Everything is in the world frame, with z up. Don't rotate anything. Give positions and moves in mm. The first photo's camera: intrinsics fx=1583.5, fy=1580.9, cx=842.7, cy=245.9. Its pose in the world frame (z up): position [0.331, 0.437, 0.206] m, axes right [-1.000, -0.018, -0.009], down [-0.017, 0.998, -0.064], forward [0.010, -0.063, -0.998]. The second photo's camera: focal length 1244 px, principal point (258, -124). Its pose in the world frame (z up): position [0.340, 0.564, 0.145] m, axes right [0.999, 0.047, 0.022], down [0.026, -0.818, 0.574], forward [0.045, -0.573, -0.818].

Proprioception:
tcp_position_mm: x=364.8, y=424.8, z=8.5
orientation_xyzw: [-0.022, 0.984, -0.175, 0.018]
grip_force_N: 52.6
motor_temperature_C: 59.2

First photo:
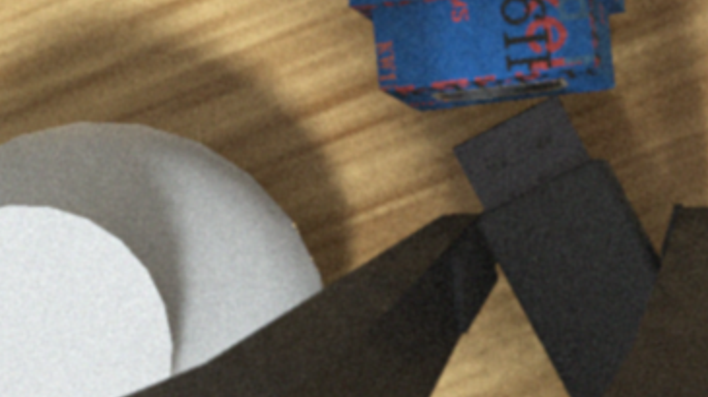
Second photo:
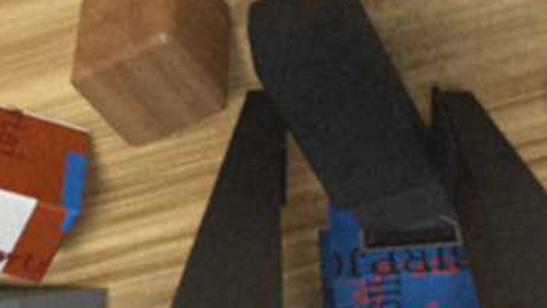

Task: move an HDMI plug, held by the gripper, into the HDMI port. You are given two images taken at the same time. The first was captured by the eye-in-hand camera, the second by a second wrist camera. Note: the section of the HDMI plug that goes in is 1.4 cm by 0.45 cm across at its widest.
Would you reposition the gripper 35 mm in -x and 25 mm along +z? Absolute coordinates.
x=329.8, y=424.8, z=33.5

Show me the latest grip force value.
52.6 N

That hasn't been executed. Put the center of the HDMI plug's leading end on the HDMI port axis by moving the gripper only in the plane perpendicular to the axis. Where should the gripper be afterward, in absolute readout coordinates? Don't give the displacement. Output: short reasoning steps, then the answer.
Now at x=364.8, y=424.8, z=8.5
Move by x=0.1, y=0.0, z=0.0
x: 364.8 + 0.1 = 364.9
y: 424.8 + 0.0 = 424.8
z: 8.5 + 0.0 = 8.5
Answer: x=364.9, y=424.8, z=8.5
